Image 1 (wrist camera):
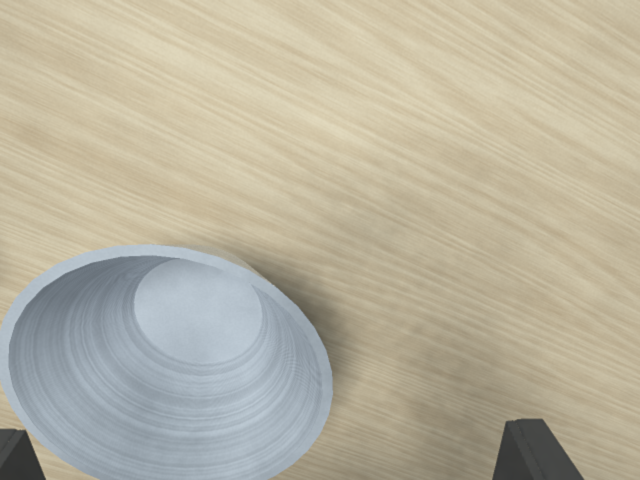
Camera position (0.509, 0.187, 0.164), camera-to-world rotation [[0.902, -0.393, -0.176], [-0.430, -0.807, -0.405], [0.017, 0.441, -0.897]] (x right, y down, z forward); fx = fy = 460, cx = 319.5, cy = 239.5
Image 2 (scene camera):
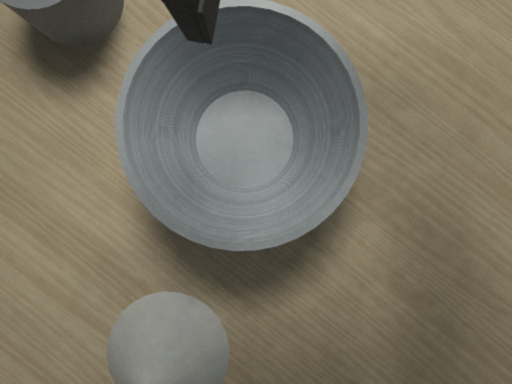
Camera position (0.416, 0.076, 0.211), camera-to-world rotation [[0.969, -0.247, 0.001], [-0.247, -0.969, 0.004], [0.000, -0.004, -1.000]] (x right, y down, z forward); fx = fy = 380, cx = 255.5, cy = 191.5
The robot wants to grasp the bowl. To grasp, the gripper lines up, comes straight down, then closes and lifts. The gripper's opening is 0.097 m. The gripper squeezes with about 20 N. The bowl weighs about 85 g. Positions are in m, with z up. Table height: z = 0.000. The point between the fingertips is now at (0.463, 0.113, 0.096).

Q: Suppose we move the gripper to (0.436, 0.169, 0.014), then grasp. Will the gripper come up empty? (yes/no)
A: yes

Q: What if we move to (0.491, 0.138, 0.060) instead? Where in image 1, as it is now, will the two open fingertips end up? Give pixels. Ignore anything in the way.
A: (138, 244) and (523, 239)

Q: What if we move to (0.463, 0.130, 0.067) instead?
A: (55, 325) and (436, 319)

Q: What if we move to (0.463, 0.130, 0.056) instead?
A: (76, 301) and (426, 295)
